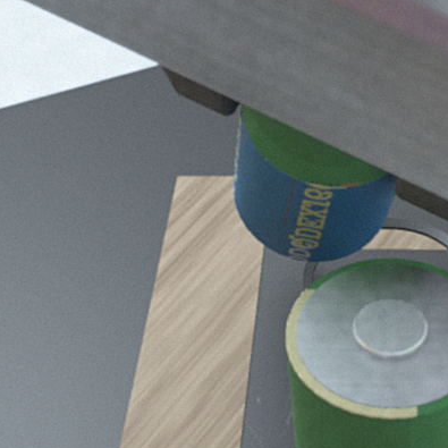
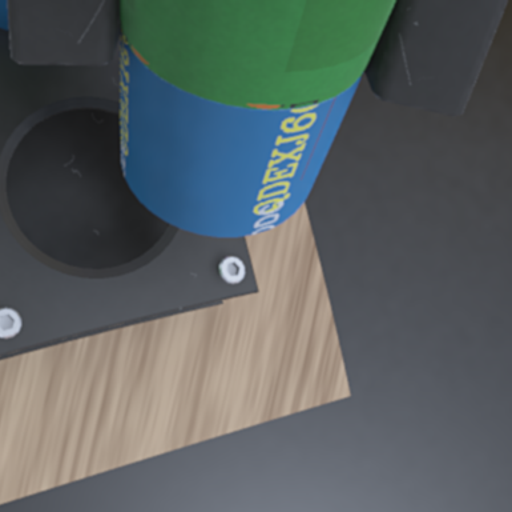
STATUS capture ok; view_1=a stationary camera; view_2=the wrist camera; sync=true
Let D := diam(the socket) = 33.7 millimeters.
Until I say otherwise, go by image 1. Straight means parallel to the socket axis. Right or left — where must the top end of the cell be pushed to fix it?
It must be pushed to the left.

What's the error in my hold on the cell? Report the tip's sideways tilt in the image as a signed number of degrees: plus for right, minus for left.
-9°
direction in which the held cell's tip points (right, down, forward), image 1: [-0.07, 0.43, 0.90]
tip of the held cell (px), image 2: [218, 156]
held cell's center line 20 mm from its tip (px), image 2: [234, 78]

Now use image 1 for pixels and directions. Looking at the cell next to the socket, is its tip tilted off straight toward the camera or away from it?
Its tip is tilted off away from the camera.

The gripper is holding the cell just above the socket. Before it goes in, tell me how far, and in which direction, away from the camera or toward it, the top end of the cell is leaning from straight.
20 degrees, toward the camera
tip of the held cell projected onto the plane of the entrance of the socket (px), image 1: [316, 262]
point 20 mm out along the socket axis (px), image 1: [389, 210]
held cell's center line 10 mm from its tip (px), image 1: [317, 167]
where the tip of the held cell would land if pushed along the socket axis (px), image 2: [177, 191]
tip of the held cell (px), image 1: [311, 191]

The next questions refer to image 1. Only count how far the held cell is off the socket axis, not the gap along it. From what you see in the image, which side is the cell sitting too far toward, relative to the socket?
The left
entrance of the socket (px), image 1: [389, 277]
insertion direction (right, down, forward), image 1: [0.08, 0.71, 0.70]
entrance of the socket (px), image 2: [94, 183]

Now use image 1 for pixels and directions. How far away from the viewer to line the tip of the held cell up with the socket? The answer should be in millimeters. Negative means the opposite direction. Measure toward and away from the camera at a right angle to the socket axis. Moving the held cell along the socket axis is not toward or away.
-5.1

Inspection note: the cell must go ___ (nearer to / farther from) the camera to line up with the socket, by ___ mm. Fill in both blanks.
Nearer to, 5.1 mm
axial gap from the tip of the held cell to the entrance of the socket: 21.4 mm

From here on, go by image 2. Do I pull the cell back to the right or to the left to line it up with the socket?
left

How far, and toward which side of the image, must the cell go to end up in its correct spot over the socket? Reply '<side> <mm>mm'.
left 16.7mm
